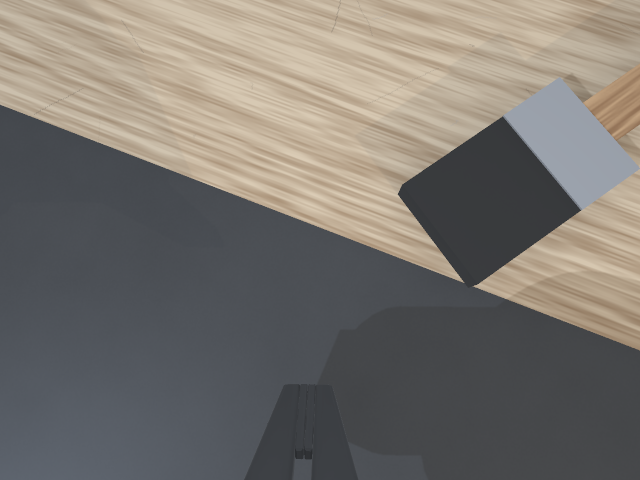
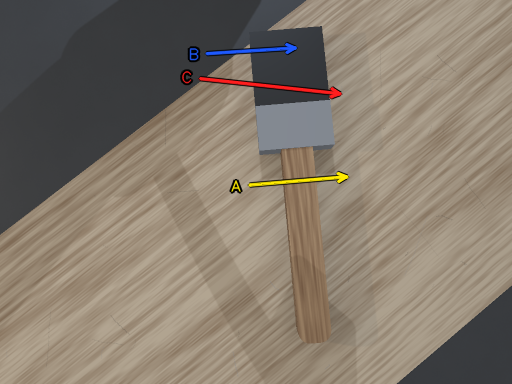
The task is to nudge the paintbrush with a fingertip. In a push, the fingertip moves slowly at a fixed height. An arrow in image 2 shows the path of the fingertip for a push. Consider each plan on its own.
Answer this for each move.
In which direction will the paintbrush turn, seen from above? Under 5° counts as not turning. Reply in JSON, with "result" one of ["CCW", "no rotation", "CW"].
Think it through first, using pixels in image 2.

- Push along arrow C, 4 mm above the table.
Center of mass: (296, 152)
Path: (200, 78) to (339, 93)
Looking along the push, its line passes 39 mm left of the center of mass.
Pushing on the left turns it clockwise.
Answer: {"result": "CW"}

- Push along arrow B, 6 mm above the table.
Center of mass: (296, 152)
Path: (207, 53) to (294, 47)
Looking along the push, its line passes 63 mm left of the center of mass.
Pushing on the left turns it clockwise.
Answer: {"result": "CW"}
